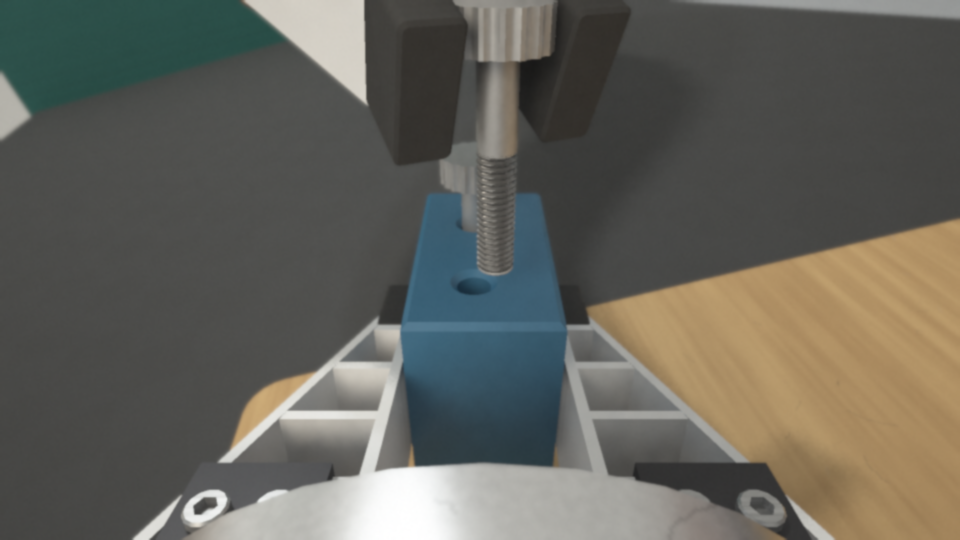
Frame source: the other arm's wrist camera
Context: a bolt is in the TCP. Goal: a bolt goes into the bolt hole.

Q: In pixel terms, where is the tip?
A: (495, 266)
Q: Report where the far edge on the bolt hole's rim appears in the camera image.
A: (474, 272)
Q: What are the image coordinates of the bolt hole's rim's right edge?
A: (491, 281)
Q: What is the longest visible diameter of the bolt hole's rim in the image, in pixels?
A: 34 px
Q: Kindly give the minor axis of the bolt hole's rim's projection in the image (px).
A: 19 px
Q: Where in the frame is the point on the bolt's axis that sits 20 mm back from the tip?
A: (496, 147)
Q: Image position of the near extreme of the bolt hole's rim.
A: (473, 291)
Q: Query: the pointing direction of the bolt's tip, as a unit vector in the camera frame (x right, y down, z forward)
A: [0.00, 0.84, 0.55]
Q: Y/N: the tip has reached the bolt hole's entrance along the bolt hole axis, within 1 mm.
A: no
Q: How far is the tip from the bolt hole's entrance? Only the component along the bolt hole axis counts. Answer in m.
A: 0.0082 m
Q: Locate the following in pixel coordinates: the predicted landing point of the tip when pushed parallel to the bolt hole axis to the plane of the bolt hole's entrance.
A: (494, 307)
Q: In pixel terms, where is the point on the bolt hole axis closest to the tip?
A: (473, 242)
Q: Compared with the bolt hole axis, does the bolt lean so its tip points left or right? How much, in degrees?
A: 0.0 degrees
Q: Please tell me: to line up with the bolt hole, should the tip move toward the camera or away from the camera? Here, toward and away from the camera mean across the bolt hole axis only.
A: away
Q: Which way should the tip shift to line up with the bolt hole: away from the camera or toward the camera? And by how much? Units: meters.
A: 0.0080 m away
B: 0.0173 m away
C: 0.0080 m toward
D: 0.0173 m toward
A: A
